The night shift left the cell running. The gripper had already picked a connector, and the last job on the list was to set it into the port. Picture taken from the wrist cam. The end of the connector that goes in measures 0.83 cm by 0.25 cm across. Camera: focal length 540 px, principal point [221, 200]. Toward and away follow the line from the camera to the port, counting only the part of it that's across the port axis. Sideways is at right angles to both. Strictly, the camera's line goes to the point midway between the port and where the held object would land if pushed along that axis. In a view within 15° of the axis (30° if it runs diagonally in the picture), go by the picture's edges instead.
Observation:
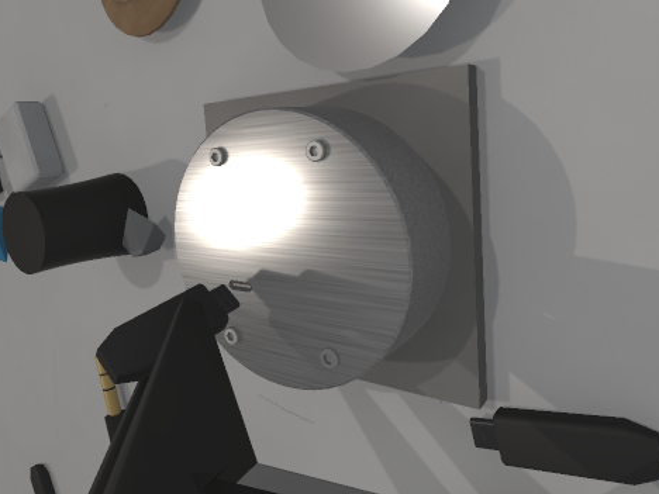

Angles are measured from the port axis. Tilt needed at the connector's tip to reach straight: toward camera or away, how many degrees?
Away, 13°
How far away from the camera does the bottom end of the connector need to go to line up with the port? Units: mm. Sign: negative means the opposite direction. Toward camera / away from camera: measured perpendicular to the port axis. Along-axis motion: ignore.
0.8
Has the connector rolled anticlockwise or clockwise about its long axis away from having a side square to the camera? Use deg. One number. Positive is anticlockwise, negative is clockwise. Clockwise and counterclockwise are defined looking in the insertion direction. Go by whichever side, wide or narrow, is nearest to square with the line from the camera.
19
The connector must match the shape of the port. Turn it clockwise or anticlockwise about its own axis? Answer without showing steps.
Anticlockwise
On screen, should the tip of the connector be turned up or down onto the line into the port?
down
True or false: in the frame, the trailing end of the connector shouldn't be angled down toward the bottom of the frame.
True
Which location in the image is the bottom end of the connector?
[231, 295]
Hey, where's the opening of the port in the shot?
[240, 286]
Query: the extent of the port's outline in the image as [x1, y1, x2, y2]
[228, 280, 251, 292]
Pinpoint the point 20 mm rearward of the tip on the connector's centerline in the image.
[175, 327]
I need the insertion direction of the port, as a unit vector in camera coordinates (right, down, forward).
[0.66, -0.14, 0.74]
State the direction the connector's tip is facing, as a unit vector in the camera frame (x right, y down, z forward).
[0.74, -0.31, 0.59]
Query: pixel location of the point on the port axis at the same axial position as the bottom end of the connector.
[227, 291]
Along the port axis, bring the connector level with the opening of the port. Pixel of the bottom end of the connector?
[243, 290]
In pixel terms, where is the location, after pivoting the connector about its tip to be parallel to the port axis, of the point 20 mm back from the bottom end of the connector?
[180, 316]
